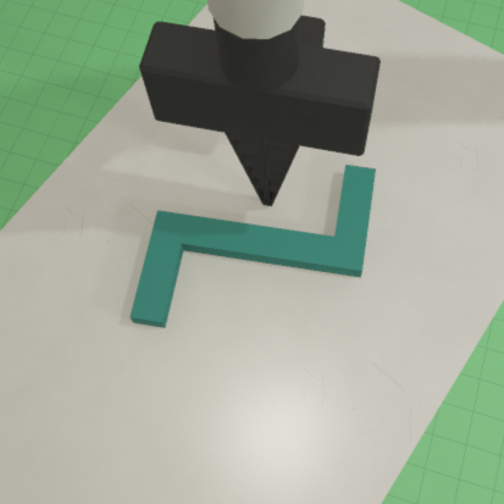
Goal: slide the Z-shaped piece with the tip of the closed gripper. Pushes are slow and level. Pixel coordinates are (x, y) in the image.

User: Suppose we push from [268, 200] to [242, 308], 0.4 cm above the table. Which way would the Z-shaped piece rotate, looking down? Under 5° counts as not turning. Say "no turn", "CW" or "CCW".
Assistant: no turn
